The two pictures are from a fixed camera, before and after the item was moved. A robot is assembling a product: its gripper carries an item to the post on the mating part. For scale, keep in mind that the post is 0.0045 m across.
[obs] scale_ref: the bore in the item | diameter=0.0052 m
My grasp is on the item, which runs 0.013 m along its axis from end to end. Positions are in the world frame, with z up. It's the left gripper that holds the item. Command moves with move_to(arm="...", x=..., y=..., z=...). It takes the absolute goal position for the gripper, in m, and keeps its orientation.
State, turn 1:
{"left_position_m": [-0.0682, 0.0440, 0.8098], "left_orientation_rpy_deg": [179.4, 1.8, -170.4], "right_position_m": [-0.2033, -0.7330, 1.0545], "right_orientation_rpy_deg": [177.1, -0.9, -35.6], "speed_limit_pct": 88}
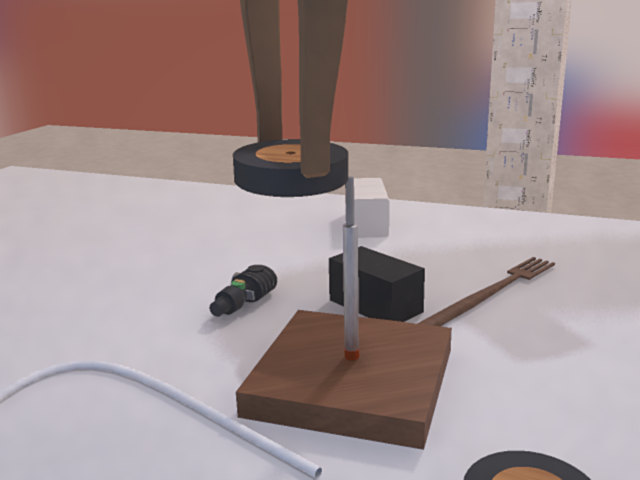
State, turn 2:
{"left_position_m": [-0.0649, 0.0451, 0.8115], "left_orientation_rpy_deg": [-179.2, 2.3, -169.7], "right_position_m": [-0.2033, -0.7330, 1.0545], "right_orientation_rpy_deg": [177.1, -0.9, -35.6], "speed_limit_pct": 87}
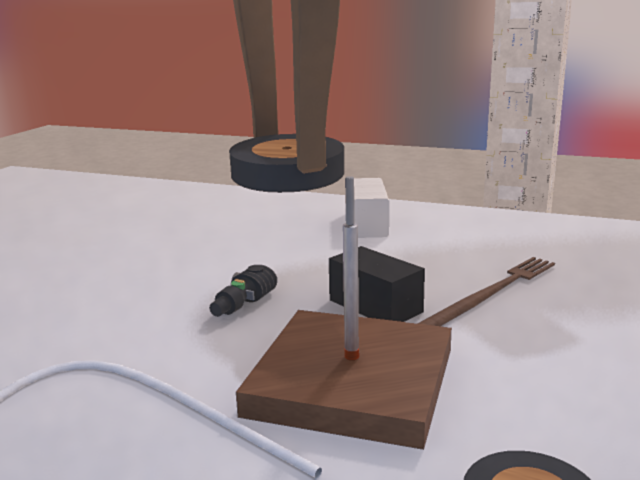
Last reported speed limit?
87%

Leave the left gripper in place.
move_to(arm="left", x=-0.0649, y=0.0451, z=0.8115)
